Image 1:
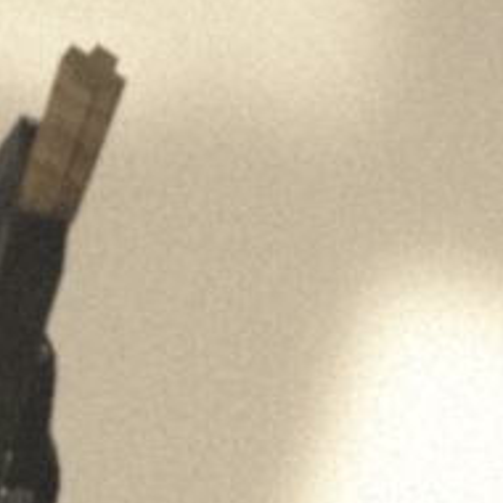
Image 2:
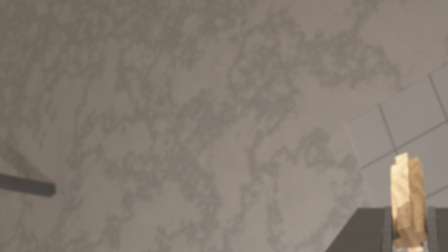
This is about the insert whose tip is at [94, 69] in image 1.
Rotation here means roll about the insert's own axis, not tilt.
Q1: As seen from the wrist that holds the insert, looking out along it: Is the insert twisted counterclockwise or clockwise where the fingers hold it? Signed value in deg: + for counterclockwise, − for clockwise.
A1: 22

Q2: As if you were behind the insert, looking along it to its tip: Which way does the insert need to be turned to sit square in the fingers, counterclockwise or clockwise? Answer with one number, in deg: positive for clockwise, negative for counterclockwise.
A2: 22

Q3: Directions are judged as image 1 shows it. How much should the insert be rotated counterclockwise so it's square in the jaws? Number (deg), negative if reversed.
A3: 22

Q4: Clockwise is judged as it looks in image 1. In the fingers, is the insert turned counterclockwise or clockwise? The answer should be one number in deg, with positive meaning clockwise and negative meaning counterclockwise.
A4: 22
